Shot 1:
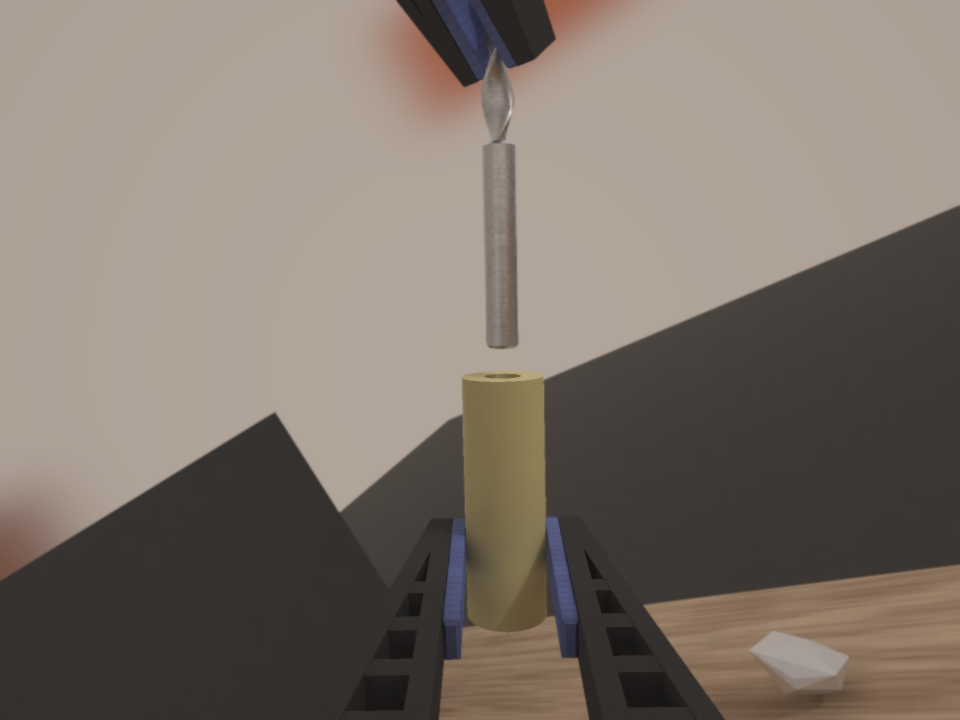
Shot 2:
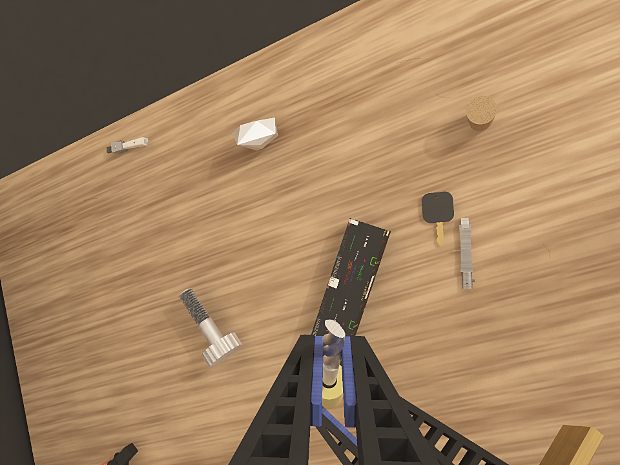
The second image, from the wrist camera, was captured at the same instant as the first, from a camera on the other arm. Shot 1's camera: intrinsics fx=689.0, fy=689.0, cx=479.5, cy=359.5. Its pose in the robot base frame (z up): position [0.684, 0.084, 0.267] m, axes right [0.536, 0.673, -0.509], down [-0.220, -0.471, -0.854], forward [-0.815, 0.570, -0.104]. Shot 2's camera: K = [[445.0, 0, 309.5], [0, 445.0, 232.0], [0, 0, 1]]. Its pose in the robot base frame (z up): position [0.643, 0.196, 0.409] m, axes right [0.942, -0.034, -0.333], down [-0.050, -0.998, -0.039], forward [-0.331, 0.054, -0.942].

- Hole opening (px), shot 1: (502, 376)
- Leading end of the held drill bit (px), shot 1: (502, 347)
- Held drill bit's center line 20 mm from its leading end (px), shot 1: (500, 223)
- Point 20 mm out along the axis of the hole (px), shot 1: (500, 253)
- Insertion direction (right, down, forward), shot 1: [0.02, 0.99, 0.11]
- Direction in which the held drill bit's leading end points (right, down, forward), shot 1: [0.02, 0.99, 0.11]
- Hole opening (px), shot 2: (328, 379)
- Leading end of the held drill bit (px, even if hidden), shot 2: (329, 377)
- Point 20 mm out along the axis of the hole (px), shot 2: (329, 371)
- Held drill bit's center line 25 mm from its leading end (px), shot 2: (330, 366)
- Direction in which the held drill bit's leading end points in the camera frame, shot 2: [0.02, 0.44, 0.90]
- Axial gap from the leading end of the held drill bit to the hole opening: 5 mm
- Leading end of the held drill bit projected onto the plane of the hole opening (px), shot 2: (329, 379)
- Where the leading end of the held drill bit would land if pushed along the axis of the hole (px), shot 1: (502, 376)
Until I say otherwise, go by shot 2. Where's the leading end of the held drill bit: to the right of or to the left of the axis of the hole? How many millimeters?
0 mm
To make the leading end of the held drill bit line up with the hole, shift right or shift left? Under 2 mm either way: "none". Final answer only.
none
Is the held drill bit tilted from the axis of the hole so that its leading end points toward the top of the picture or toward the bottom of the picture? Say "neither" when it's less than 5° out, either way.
neither
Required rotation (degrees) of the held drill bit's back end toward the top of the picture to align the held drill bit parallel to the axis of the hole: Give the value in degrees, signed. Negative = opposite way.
0
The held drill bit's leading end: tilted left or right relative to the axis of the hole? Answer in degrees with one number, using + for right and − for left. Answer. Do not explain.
0
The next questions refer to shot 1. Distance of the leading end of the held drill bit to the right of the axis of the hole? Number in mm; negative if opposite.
0
